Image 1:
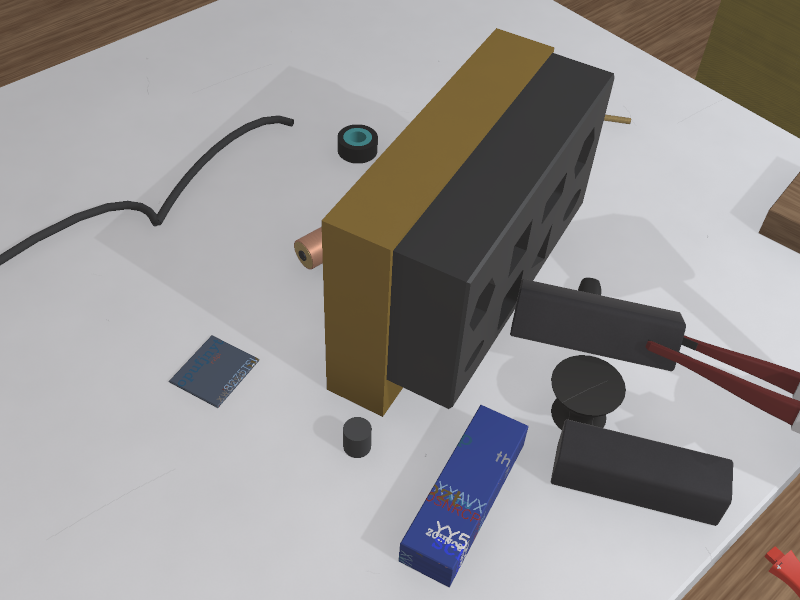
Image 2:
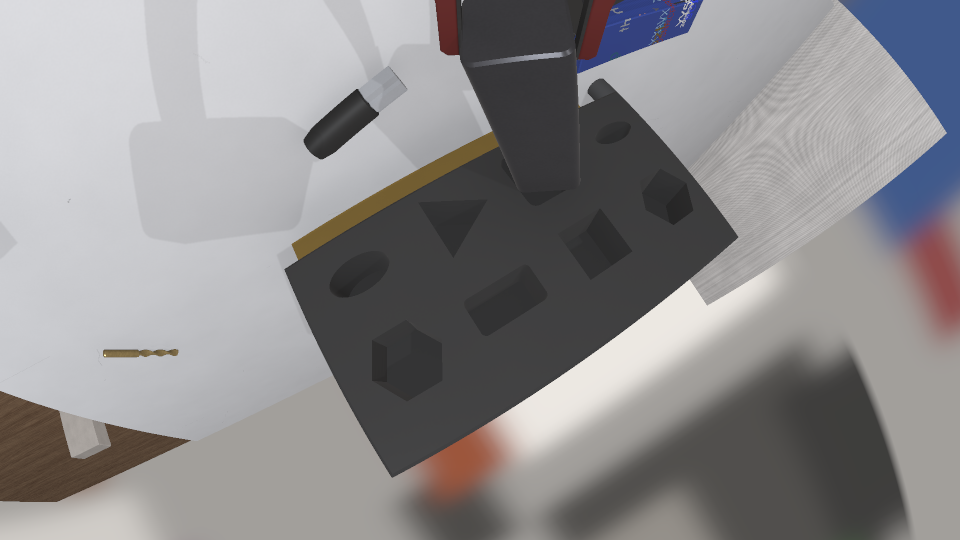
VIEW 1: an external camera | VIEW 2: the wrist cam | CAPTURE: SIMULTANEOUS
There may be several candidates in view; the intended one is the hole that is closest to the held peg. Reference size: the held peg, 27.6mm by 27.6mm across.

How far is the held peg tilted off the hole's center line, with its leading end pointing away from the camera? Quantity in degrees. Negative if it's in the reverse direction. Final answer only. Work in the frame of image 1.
-11

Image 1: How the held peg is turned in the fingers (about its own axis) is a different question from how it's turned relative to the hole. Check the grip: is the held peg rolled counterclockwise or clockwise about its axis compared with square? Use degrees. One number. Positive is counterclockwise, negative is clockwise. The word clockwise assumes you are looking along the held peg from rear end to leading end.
0

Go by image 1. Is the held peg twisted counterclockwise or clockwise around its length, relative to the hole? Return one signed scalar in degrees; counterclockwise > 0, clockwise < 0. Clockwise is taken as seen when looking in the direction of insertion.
-33

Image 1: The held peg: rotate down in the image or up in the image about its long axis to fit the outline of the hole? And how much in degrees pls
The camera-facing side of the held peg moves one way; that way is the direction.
33 deg down

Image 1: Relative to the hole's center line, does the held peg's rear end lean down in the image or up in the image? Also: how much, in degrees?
11 deg up

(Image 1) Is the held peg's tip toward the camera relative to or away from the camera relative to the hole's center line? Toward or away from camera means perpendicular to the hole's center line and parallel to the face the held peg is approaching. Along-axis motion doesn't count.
Toward

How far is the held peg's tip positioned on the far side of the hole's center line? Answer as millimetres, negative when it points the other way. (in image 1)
-1.9

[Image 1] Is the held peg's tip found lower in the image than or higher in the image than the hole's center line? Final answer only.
Lower

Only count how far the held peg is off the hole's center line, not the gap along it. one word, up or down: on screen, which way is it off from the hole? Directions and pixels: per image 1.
down

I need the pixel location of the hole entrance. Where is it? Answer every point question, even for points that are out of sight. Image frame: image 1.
(510, 300)

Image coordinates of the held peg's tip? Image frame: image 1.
(515, 306)

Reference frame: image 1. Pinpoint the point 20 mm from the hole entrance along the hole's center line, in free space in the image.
(543, 314)

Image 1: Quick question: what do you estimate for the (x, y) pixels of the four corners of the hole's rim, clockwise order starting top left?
(524, 267), (517, 300), (496, 333), (502, 299)

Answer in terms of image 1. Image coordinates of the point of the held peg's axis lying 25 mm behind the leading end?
(560, 316)

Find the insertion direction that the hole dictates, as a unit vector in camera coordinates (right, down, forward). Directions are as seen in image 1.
[-0.87, -0.39, 0.30]

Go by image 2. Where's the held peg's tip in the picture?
(547, 162)

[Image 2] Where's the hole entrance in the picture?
(540, 170)

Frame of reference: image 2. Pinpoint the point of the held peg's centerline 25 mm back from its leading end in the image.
(541, 135)

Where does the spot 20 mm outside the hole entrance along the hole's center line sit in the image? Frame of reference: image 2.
(546, 144)

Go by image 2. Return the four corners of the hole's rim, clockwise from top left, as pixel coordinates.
(497, 161), (546, 136), (583, 180), (533, 208)

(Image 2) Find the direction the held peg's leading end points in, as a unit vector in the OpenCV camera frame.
[0.24, 0.16, 0.96]

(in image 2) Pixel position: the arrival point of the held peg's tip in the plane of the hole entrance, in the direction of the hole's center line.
(545, 168)

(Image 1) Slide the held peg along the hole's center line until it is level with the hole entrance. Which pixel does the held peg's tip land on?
(508, 303)

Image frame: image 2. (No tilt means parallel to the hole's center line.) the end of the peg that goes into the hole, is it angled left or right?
right

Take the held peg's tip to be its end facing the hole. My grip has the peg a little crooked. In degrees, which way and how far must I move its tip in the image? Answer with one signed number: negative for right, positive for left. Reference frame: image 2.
11°
